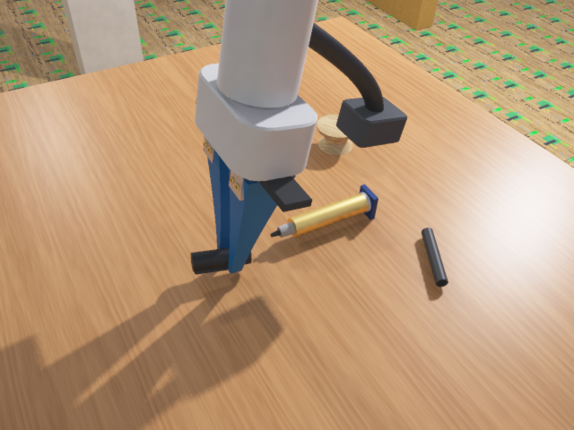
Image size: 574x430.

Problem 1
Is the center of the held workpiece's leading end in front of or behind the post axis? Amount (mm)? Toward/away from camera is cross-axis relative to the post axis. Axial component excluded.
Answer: Hard to tell from this view: probably between 15 mm in front and 4 mm in front. A closer look or another angle would help.

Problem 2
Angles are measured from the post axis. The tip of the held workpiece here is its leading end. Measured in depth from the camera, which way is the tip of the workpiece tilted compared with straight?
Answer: Toward the camera

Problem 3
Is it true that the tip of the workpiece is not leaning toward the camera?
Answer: No

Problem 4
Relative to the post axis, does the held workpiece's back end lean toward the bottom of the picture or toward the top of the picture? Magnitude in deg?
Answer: Up, 12°

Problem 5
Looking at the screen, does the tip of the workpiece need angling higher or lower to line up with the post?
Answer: Higher

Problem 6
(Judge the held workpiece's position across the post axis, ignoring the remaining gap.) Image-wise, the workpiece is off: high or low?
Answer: Low

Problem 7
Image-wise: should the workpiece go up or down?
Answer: Up
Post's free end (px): x=271, y=235
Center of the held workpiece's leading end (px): x=249, y=254
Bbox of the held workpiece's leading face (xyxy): [247, 245, 251, 263]
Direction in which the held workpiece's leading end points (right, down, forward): [0.96, -0.11, 0.27]
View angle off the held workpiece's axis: 79°
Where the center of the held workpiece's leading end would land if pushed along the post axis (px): x=277, y=244
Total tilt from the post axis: 13°
